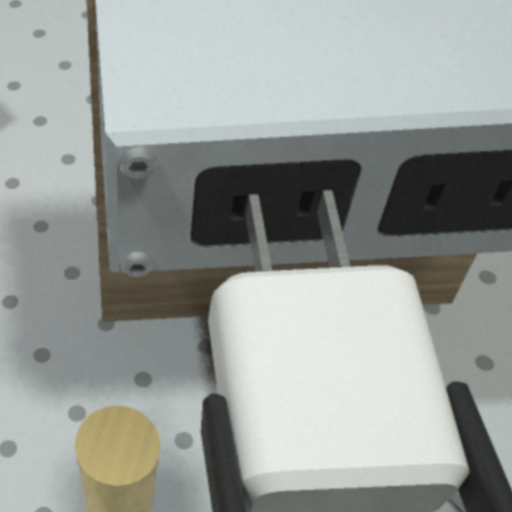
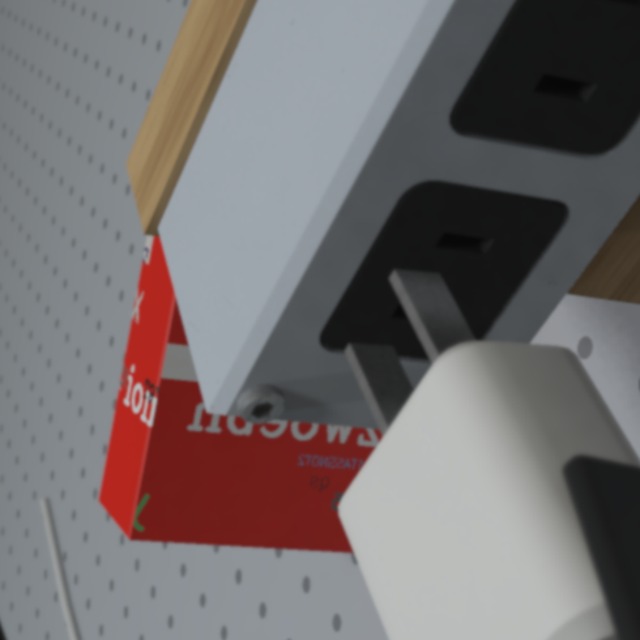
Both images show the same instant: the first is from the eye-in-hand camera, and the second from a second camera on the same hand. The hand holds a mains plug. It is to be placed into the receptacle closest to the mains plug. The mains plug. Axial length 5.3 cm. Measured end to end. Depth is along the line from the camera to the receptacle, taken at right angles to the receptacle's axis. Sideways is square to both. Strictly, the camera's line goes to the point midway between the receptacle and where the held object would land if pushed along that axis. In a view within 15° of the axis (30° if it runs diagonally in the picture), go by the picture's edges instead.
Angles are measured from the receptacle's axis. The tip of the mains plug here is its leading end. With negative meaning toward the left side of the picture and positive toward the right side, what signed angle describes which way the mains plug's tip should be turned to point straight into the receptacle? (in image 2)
+3°
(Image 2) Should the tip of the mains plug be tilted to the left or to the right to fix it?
The tip should be tilted to the right.
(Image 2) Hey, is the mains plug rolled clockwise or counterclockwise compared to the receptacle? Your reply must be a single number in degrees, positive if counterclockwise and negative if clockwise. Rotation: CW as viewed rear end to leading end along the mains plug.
0
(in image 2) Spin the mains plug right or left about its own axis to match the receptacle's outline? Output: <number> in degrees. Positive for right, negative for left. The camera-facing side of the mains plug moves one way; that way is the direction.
0
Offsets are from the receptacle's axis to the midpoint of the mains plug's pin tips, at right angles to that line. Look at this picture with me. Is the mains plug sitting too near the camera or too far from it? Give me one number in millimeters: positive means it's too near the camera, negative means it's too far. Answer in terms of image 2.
+7.2 mm
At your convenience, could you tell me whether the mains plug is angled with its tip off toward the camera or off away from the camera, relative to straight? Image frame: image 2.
Toward
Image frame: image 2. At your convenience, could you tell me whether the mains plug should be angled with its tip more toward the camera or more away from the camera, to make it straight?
Away
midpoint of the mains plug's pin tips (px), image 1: x=287, y=201
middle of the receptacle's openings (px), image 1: x=272, y=206
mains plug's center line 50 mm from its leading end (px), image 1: x=344, y=480
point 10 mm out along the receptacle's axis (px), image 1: x=281, y=247
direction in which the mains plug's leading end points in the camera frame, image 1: [-0.03, -0.83, 0.56]
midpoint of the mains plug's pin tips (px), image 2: x=389, y=311
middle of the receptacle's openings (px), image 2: x=441, y=279
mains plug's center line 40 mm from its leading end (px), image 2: x=527, y=588
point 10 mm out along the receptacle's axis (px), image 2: x=467, y=335
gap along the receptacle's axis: 0.0076 m
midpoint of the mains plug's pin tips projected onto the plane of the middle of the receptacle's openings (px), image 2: x=371, y=268
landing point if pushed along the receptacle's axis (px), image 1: x=280, y=169
